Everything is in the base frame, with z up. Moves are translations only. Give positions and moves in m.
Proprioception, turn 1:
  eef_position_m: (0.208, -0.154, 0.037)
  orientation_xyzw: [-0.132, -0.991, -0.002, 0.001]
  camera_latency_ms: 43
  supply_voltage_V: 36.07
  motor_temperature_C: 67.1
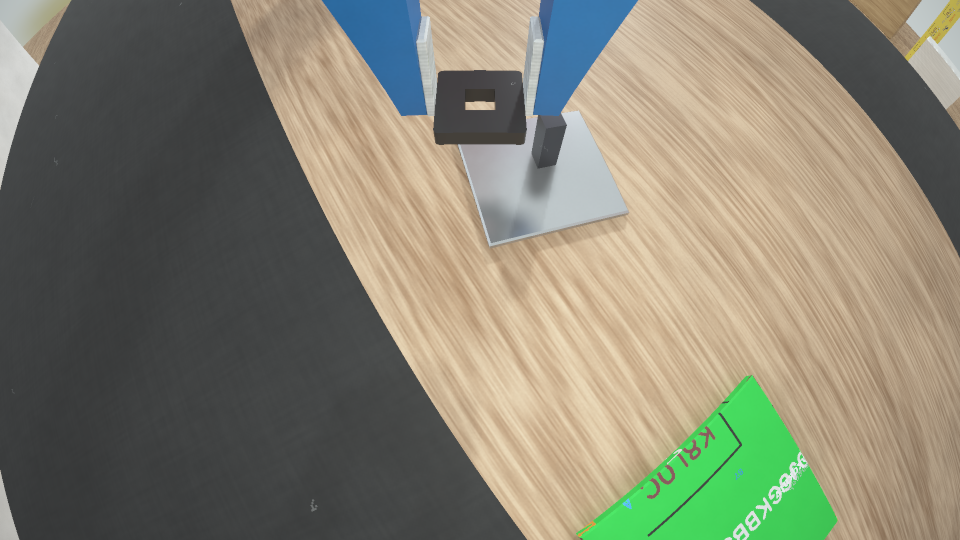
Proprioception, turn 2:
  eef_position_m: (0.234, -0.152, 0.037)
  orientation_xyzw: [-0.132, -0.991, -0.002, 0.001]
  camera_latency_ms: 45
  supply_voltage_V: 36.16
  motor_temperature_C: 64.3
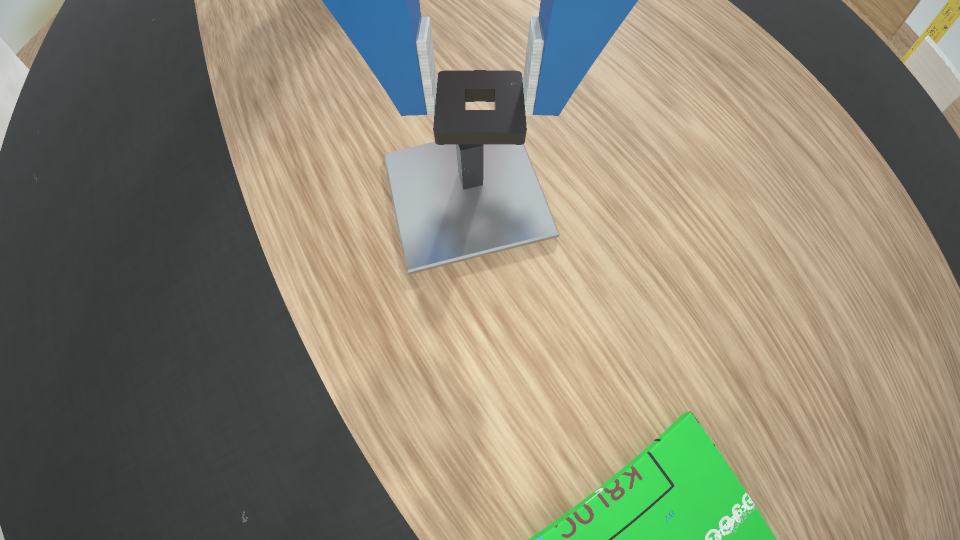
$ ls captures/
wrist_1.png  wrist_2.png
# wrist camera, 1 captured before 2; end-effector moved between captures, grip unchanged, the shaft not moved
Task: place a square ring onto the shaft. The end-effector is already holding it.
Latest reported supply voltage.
36.16 V

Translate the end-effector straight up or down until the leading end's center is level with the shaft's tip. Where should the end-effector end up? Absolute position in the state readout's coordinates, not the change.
(0.234, -0.152, 0.025)
